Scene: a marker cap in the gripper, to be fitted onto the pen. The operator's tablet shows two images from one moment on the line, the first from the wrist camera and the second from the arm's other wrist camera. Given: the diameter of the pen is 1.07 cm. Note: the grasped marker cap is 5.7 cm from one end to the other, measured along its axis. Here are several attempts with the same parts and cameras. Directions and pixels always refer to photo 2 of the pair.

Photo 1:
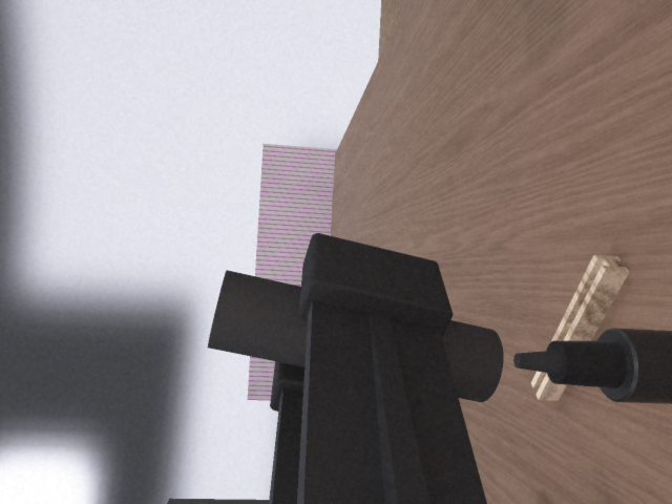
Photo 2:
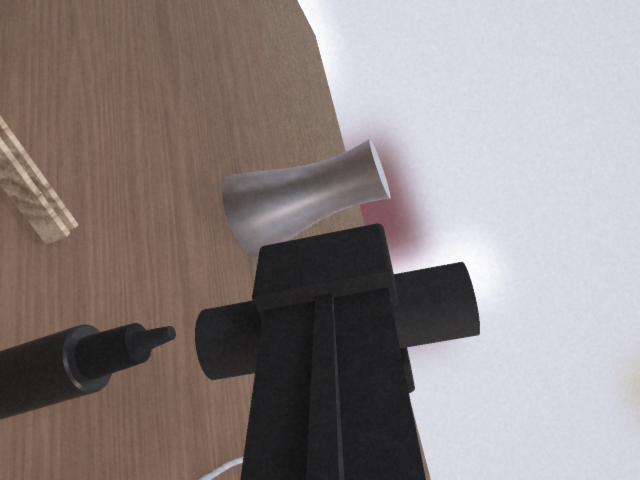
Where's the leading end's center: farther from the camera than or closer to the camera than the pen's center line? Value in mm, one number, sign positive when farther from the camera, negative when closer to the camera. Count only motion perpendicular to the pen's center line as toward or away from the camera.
-2.1
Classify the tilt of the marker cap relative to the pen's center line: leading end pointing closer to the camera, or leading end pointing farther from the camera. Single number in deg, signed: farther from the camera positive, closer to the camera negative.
-8
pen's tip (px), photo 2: (171, 332)
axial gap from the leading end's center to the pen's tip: 9.3 mm

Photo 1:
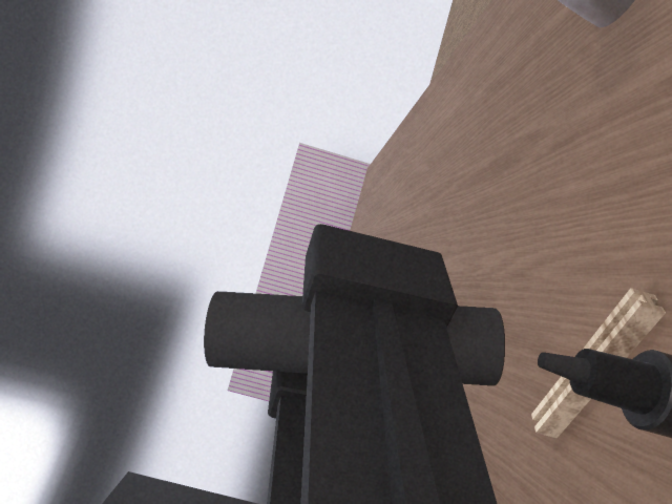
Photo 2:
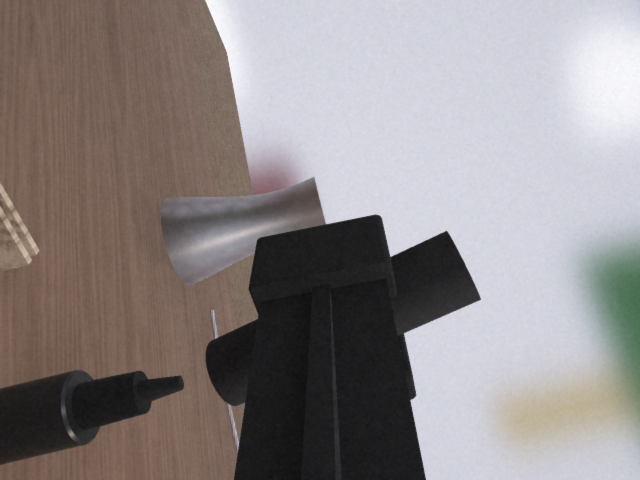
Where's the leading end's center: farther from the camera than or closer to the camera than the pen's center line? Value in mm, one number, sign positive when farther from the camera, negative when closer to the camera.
0.0
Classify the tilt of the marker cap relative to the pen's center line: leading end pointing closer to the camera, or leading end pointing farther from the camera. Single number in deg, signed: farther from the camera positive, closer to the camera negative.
11
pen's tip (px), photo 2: (181, 382)
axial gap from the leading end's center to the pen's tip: 10.1 mm

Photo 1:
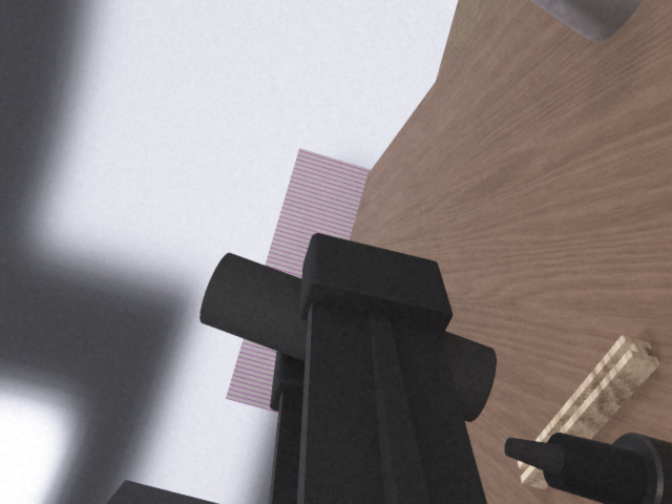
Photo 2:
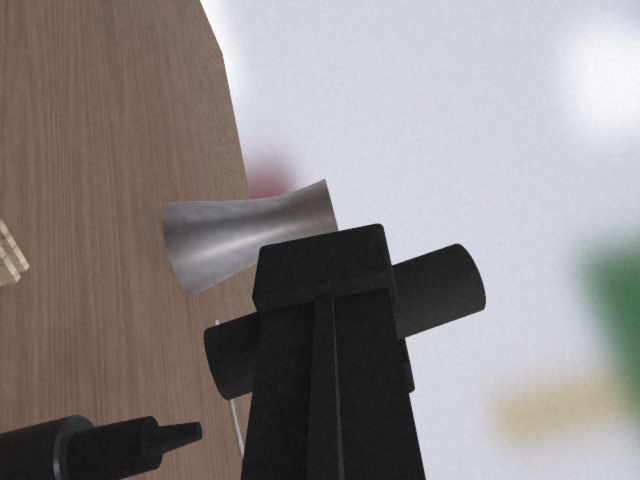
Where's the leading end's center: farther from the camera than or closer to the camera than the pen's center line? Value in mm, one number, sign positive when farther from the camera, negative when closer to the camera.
10.0
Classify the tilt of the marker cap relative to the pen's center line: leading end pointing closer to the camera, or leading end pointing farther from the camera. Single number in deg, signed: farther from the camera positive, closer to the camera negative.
-5
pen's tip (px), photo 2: (199, 430)
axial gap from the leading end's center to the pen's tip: 2.5 mm

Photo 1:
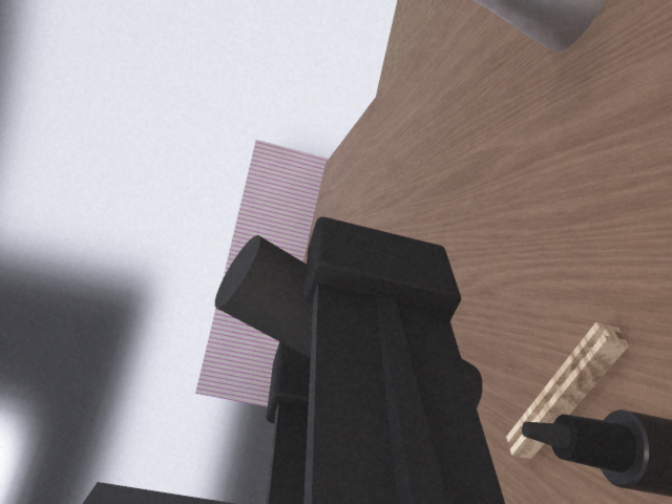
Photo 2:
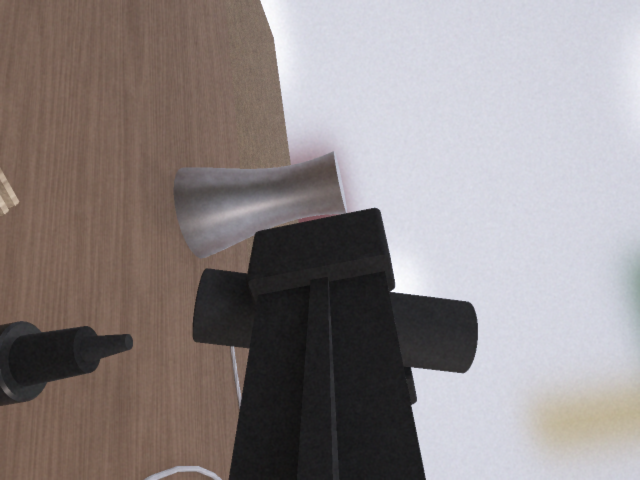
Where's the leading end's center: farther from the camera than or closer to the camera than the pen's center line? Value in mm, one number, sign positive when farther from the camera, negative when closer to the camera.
4.7
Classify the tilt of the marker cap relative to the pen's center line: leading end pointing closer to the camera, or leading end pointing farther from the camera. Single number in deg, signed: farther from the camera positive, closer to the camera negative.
-13
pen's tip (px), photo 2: (129, 341)
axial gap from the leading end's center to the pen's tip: 14.2 mm
